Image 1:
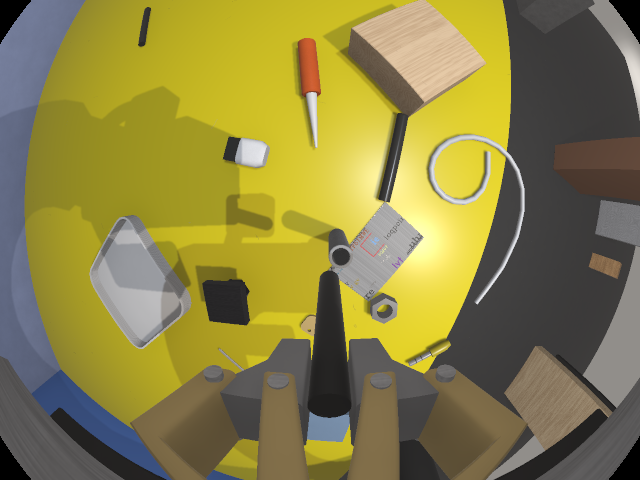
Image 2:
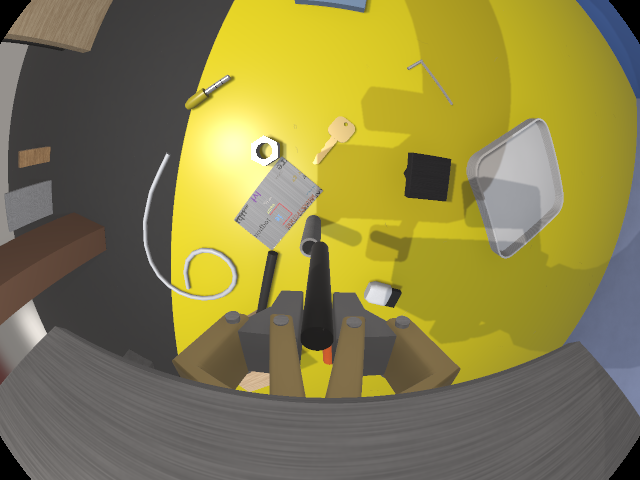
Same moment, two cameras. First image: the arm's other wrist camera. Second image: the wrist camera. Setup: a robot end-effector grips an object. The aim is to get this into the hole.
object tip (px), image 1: [329, 279]
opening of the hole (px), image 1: [340, 256]
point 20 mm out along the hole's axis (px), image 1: [342, 266]
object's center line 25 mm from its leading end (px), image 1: [329, 300]
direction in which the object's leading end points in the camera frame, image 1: [0.03, -0.23, 0.97]
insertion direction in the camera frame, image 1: [0.04, -0.20, 0.98]
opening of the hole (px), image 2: [310, 248]
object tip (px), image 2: [320, 249]
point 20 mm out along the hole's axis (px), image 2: [308, 259]
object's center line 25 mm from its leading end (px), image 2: [319, 265]
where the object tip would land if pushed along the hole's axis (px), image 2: [320, 238]
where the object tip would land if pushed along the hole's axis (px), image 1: [329, 268]
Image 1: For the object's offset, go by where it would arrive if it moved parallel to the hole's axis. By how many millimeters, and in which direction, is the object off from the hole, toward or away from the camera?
7 mm away from the camera
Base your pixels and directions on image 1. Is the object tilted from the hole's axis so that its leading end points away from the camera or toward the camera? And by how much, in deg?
toward, 2 degrees
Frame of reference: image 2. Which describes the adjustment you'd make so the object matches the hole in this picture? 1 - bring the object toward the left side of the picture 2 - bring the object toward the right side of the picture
1
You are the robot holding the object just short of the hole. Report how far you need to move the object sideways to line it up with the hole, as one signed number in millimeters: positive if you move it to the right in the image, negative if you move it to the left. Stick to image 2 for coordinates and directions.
-7 mm
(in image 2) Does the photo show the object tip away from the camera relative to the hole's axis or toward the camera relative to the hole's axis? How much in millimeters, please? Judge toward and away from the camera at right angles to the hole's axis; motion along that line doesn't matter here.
toward, 8 mm
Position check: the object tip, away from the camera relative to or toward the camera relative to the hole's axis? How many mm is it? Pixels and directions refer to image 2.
toward, 8 mm
